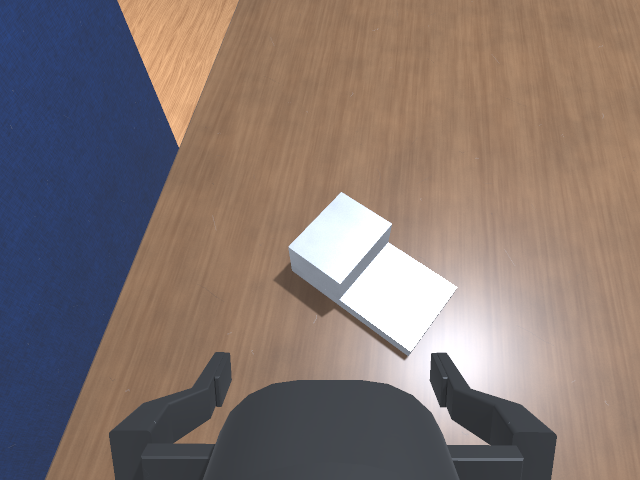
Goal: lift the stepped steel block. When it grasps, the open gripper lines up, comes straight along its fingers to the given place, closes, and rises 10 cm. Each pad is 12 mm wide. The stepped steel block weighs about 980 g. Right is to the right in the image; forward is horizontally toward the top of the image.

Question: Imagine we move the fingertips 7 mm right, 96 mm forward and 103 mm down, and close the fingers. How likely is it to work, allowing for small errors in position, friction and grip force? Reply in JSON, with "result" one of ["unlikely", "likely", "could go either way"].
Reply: {"result": "unlikely"}

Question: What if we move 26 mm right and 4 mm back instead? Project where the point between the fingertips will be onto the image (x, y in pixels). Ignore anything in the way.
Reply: [398, 376]

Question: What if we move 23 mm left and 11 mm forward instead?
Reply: [273, 339]
